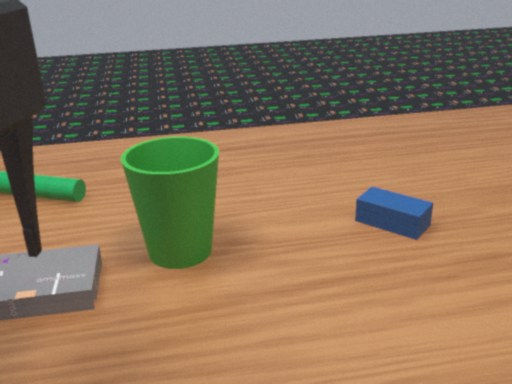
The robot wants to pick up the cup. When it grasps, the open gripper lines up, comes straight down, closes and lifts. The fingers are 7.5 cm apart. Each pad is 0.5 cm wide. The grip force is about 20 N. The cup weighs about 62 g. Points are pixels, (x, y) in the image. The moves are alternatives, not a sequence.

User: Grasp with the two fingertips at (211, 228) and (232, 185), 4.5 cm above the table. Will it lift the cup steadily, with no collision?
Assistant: No

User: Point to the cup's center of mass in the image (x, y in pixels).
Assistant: (175, 207)

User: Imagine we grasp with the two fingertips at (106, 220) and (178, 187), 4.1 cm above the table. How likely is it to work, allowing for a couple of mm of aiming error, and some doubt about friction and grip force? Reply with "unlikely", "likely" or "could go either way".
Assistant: unlikely
